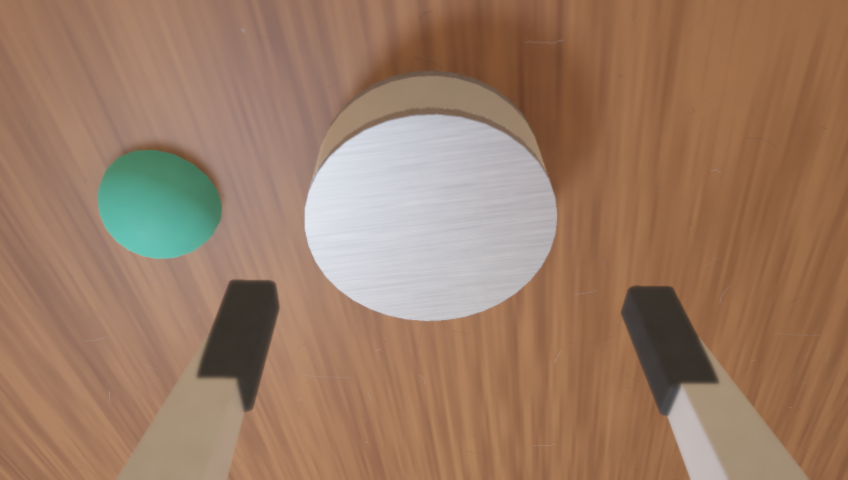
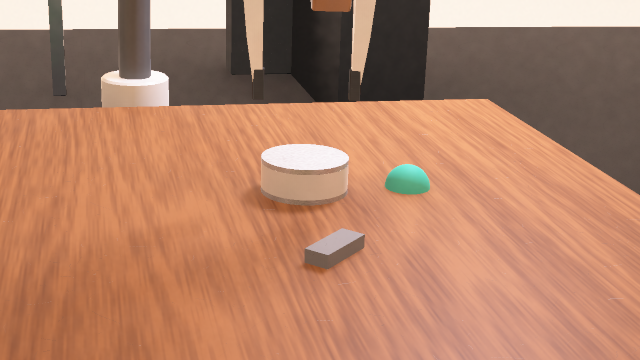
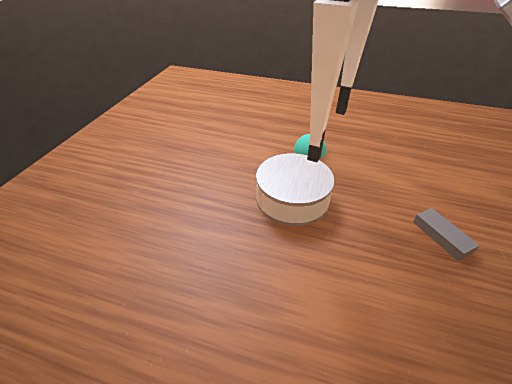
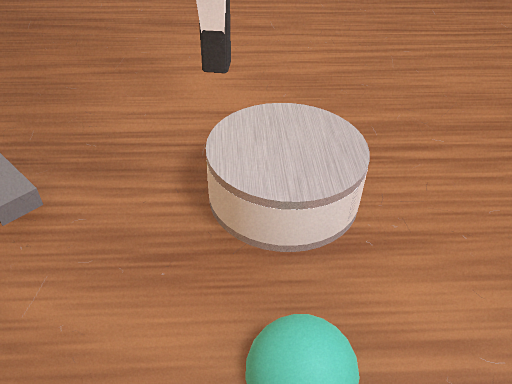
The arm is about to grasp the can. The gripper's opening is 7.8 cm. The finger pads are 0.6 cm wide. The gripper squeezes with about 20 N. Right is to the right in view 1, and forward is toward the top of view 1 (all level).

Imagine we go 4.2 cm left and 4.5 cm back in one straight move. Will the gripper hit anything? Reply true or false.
false
